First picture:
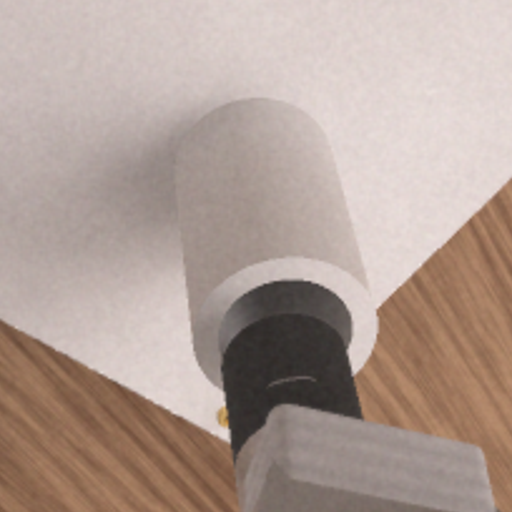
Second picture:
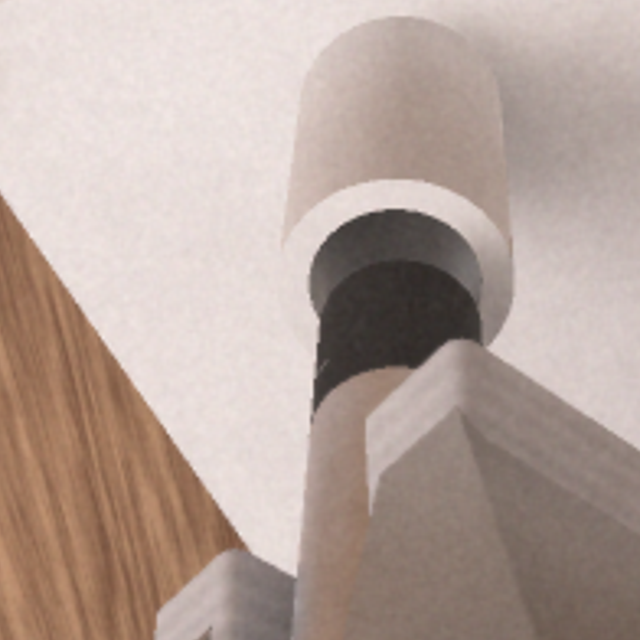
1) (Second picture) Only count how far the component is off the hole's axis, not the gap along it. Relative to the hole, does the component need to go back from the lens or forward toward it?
Forward toward the lens, 0.9 mm.
